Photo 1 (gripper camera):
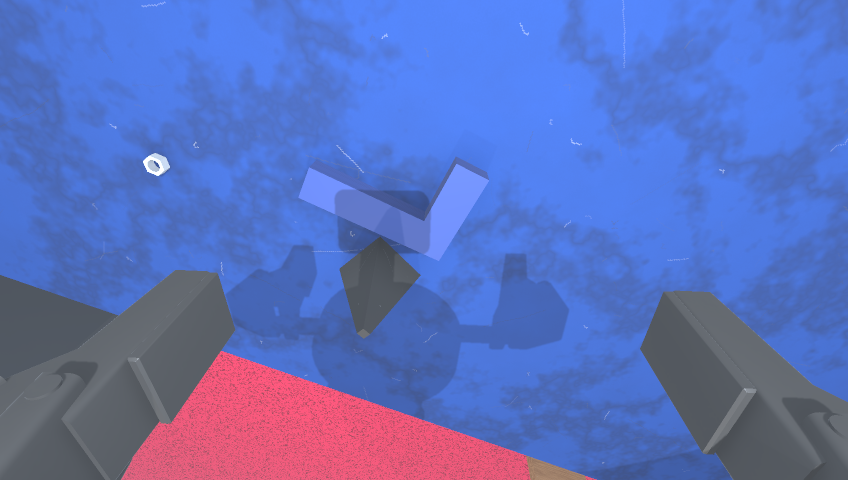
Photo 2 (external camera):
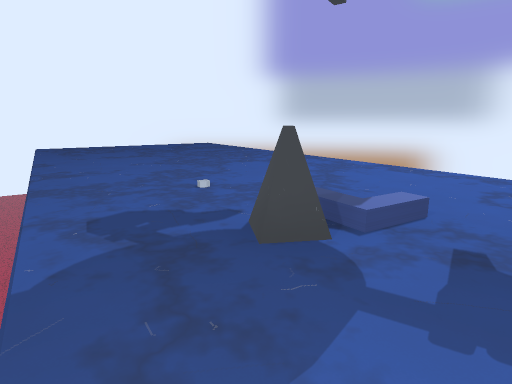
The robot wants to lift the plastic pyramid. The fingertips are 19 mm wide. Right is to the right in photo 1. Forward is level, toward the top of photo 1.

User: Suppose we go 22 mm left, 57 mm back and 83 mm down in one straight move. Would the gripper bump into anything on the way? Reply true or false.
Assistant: false
